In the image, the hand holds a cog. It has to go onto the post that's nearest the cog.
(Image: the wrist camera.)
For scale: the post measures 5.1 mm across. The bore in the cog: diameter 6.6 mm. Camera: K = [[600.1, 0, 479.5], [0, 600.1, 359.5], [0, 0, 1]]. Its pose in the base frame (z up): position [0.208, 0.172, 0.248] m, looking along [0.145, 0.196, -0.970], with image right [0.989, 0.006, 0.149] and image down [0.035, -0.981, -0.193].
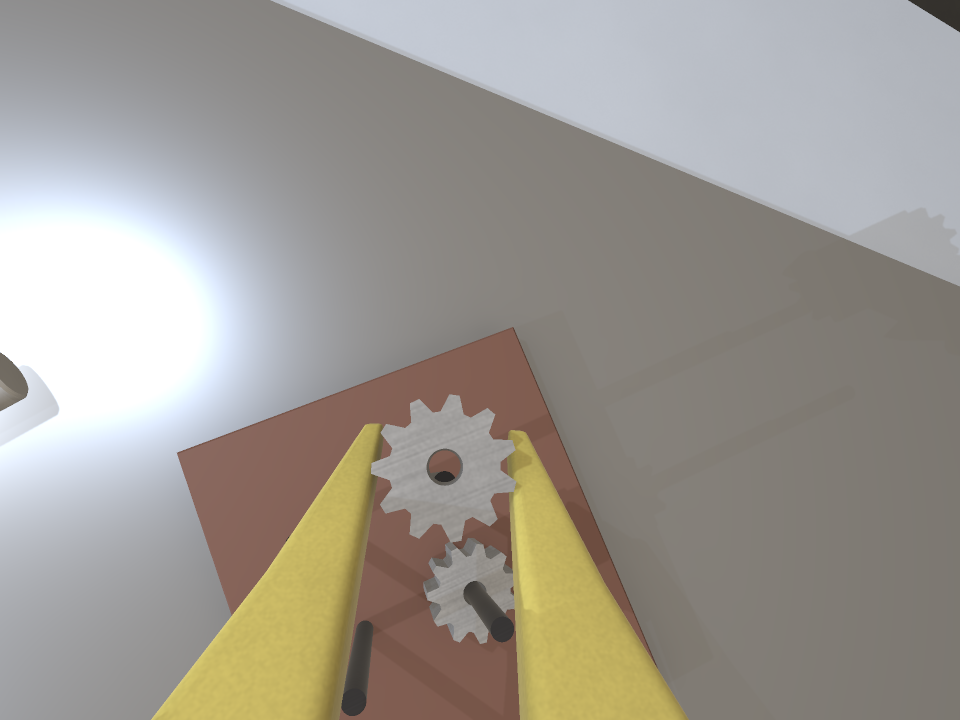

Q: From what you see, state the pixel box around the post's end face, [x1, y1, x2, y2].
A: [433, 471, 456, 494]
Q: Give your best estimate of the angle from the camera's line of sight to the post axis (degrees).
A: 5°
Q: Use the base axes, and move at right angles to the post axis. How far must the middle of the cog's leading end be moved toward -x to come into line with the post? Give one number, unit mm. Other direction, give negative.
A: -0.5
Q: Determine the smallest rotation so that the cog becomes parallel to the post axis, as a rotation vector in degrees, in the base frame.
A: [-2, 5, 0]
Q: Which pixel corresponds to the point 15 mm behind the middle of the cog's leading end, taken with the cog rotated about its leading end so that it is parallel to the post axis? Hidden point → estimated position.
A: (452, 464)
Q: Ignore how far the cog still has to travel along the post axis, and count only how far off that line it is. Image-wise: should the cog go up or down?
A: Down
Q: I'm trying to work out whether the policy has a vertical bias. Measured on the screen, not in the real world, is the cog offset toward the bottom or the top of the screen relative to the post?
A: Top
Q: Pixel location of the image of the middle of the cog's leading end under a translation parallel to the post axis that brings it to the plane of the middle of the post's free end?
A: (442, 466)
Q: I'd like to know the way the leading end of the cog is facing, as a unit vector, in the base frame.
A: [0.09, 0.03, -1.00]
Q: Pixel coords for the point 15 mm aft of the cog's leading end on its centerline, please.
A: (444, 466)
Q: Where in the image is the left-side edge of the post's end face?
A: (433, 482)
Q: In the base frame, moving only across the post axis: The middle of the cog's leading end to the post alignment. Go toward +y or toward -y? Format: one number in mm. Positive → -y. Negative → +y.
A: 3.5
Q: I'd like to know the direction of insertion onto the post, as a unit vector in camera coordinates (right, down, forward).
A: [-0.15, 0.19, 0.97]
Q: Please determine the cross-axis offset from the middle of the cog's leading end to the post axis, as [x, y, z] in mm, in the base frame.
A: [0.5, -3.5, 0.0]
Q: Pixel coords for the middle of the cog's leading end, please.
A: (444, 466)
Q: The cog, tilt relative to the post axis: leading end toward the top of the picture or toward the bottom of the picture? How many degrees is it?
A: Up, 2°
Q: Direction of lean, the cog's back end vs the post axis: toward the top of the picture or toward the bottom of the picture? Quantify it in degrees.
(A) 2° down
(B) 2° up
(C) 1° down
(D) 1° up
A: A
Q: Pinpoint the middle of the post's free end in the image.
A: (444, 482)
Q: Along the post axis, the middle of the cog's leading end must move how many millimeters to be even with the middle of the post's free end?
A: Can't tell exactly when looking along the axis: about 0 to 10 mm. A side view would help.
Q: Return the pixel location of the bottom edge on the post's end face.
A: (444, 494)
